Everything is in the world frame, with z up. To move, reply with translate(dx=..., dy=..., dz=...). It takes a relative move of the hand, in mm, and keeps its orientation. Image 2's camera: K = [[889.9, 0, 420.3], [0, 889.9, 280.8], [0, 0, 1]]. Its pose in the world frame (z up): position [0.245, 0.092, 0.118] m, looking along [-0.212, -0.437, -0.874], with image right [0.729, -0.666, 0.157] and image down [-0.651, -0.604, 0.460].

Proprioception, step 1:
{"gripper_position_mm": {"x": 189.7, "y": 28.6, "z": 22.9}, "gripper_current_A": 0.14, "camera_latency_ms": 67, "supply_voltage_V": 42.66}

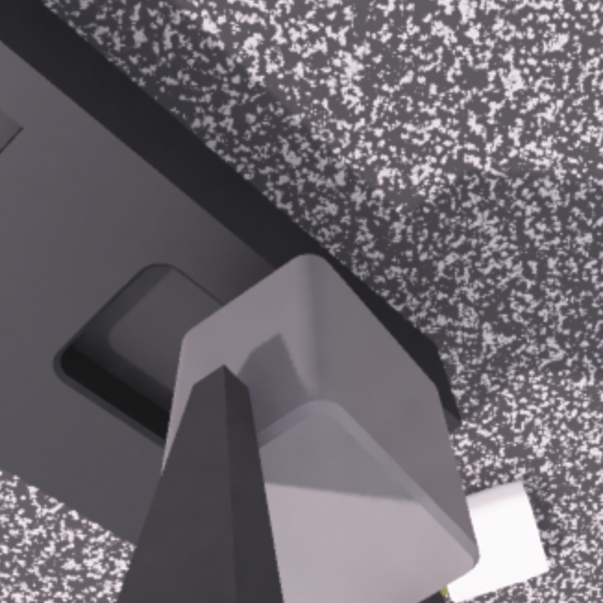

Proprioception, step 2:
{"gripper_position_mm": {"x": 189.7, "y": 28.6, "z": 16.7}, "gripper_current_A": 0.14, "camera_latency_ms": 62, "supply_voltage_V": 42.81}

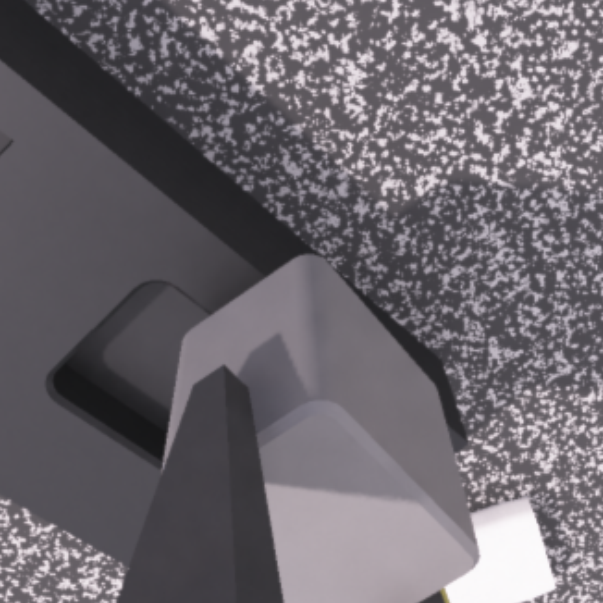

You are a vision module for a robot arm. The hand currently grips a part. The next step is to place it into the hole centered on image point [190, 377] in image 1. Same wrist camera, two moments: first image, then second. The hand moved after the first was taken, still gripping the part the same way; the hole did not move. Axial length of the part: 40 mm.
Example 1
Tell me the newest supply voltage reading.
42.81 V
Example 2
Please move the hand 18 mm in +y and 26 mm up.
translate(dx=0.0, dy=18.0, dz=26.0)
